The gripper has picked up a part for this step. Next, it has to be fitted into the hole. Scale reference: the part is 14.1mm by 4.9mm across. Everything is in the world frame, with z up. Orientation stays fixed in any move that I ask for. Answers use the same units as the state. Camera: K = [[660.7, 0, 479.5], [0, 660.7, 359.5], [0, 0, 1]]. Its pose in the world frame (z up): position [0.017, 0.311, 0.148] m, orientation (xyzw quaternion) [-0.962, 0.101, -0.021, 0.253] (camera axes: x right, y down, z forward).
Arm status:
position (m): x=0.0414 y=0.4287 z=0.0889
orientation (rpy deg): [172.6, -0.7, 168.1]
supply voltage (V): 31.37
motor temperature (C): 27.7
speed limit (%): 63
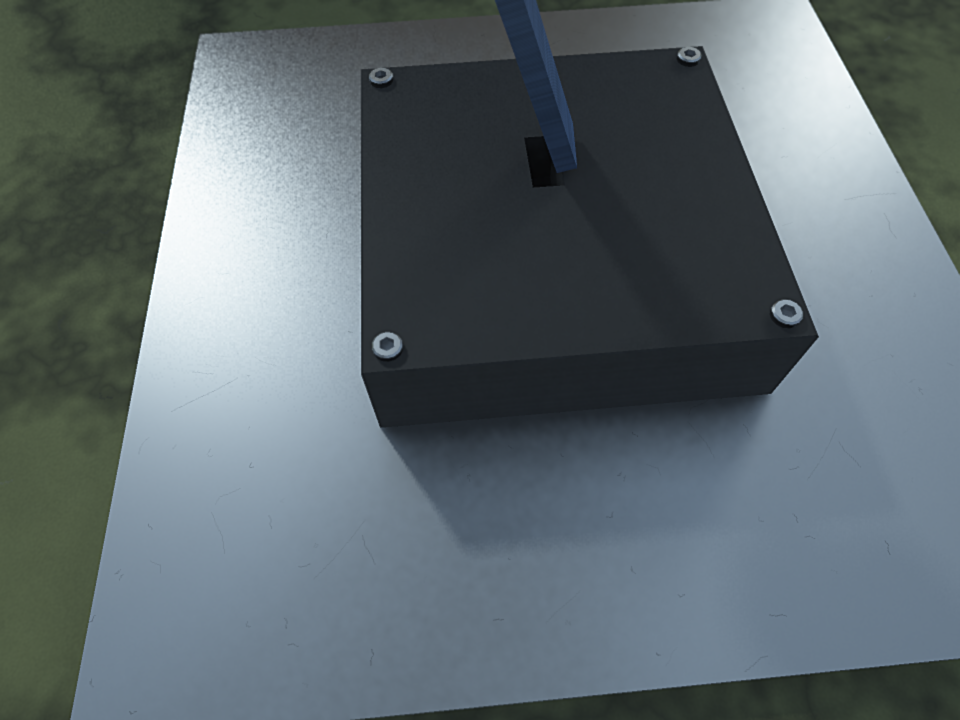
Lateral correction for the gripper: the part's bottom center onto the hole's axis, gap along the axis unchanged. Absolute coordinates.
x=0.0357 y=0.4276 z=0.0889
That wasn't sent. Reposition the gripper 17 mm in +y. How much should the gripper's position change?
x=0.0000 y=0.0170 z=0.0000
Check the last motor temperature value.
27.7 C
